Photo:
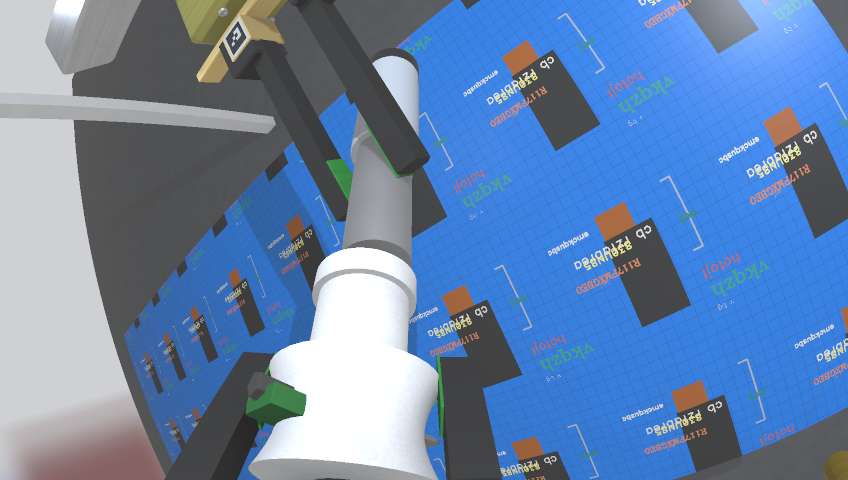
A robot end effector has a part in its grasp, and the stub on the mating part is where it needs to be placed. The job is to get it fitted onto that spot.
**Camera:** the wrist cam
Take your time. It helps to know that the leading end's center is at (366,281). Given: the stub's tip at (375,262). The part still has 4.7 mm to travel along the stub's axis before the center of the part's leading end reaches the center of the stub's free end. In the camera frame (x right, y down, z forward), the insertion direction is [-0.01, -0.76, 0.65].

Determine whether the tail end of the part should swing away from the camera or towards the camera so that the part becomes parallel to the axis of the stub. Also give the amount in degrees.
away, 4 degrees
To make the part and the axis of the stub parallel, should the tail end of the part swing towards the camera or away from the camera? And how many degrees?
away, 4 degrees
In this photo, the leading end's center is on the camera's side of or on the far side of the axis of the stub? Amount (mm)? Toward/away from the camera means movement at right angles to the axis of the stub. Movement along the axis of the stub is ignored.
far side, 4.9 mm
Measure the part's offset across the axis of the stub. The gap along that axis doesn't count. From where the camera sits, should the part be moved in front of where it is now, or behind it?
in front
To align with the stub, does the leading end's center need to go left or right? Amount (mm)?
right, 2.7 mm
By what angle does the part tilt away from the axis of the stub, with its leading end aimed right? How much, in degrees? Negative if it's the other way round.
2
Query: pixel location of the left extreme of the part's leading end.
(316,276)
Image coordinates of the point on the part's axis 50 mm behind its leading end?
(350,422)
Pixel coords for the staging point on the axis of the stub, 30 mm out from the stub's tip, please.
(370,342)
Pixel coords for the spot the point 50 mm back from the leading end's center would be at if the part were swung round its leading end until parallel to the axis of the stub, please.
(356,426)
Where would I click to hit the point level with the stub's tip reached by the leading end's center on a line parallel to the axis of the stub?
(367,270)
